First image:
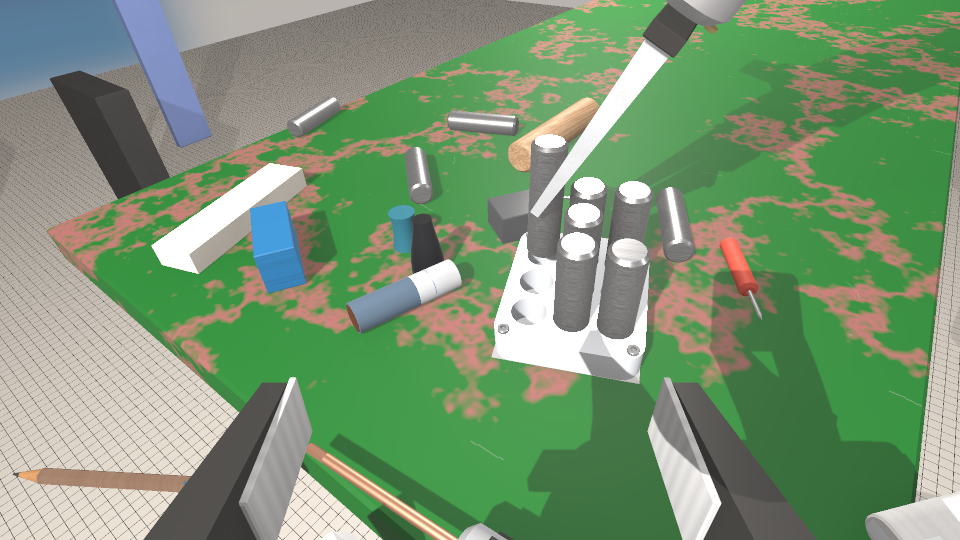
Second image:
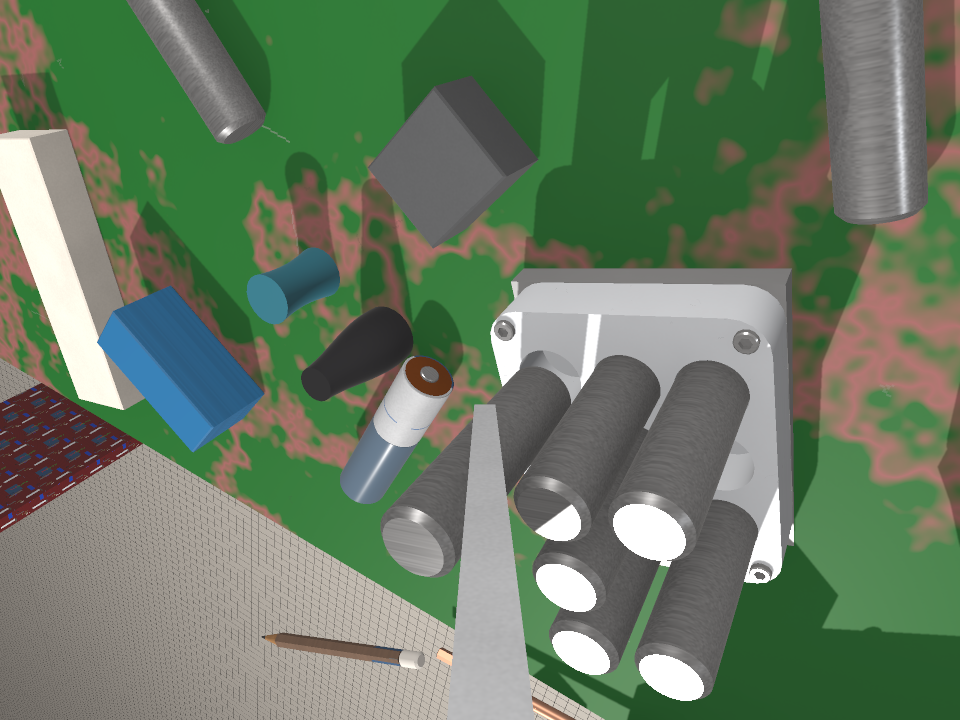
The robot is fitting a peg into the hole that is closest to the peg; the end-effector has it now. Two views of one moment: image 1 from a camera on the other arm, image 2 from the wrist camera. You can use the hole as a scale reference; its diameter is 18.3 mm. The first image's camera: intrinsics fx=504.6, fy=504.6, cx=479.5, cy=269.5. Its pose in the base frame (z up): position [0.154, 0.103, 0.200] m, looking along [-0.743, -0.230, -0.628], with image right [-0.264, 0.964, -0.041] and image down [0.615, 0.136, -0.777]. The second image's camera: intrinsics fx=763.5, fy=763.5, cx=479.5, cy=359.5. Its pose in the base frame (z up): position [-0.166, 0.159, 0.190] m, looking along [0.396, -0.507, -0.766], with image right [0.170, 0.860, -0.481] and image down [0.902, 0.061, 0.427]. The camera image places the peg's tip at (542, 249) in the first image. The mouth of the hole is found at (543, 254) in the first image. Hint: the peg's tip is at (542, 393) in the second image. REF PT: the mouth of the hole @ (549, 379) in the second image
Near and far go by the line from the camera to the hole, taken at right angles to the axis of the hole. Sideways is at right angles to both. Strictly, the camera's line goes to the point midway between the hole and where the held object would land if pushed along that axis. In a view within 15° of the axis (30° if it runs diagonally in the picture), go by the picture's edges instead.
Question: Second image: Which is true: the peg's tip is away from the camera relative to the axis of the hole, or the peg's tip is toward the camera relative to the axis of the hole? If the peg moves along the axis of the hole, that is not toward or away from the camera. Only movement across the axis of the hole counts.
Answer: away

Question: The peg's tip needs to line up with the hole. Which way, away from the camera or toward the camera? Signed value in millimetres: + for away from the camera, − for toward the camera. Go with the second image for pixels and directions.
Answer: -1.2

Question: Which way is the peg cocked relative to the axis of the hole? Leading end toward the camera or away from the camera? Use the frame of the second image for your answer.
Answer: away

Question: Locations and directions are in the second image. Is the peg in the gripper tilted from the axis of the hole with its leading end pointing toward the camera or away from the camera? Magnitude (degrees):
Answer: away, 5°
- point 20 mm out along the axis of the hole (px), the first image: (544, 227)
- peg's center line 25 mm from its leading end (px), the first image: (545, 212)
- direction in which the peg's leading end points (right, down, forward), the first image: [0.03, 0.76, 0.64]
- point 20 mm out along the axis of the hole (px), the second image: (518, 421)
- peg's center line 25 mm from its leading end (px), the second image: (501, 441)
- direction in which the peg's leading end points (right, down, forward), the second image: [0.46, -0.44, 0.77]
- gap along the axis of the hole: 4.9 mm
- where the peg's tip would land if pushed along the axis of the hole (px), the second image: (549, 383)
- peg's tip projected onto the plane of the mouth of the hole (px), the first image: (542, 256)

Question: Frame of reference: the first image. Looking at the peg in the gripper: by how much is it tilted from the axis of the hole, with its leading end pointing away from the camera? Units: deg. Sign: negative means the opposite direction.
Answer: -5

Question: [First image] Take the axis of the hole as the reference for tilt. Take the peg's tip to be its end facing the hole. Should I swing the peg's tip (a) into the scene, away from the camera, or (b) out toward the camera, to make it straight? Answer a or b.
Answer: a
